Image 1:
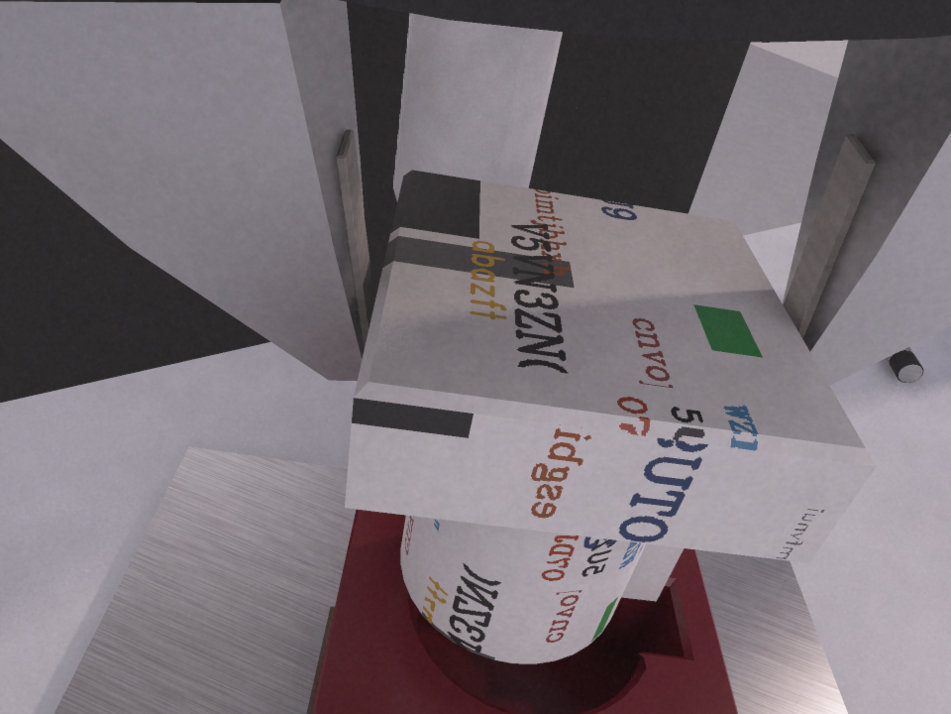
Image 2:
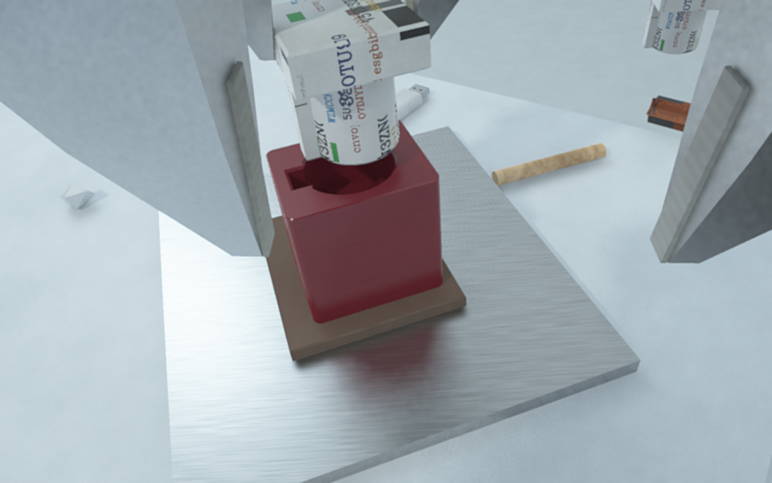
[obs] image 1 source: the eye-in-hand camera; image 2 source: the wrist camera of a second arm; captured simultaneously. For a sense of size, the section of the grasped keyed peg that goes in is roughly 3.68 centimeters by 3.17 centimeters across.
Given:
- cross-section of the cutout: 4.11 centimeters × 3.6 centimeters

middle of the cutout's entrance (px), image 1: (532, 597)
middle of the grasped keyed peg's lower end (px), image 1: (509, 565)
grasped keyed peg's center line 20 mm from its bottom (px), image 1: (538, 469)
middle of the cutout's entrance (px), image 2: (348, 164)
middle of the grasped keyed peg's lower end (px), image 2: (357, 142)
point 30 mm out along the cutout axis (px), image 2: (336, 93)
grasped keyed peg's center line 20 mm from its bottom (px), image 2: (350, 94)
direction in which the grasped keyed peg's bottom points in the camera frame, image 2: [0.09, 0.74, 0.66]
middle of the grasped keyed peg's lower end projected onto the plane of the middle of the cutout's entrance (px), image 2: (360, 159)
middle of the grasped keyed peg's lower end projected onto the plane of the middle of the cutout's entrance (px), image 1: (499, 597)
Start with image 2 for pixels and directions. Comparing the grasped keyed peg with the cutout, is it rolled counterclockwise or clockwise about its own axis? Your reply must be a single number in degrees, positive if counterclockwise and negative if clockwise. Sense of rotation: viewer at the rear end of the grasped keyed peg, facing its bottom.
1
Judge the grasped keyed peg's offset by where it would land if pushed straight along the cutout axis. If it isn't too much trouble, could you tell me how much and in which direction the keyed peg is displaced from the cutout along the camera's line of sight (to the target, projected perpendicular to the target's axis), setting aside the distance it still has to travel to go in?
2 mm away from the camera
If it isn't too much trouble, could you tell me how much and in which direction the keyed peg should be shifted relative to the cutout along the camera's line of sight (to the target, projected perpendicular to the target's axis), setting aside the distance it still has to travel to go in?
2 mm toward the camera
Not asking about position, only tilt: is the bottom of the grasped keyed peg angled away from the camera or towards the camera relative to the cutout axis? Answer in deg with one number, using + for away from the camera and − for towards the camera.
-1
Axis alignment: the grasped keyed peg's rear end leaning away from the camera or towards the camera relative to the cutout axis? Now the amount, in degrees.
1° away
